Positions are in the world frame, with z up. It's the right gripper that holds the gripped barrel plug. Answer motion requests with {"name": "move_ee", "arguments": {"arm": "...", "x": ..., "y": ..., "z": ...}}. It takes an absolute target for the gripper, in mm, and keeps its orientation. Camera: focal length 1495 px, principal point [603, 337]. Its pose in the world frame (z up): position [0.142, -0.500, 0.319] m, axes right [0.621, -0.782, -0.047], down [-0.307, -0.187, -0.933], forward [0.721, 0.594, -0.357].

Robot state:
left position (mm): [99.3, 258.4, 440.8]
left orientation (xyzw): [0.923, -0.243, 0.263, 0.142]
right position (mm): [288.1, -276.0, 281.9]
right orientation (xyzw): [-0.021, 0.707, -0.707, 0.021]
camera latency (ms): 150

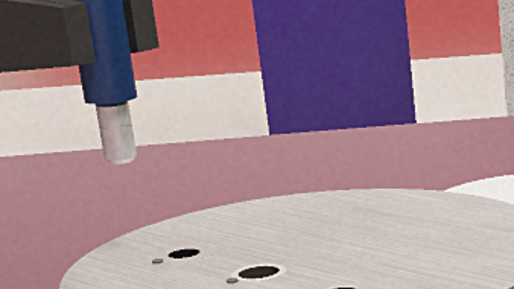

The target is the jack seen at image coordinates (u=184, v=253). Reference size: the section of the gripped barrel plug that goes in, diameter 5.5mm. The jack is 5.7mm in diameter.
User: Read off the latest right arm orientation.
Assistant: [-0.021, 0.707, -0.707, 0.021]
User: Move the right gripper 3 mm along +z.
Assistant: {"name": "move_ee", "arguments": {"arm": "right", "x": 288.1, "y": -276.0, "z": 284.9}}
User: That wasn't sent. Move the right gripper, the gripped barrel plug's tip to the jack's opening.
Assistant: {"name": "move_ee", "arguments": {"arm": "right", "x": 294.5, "y": -280.9, "z": 263.9}}
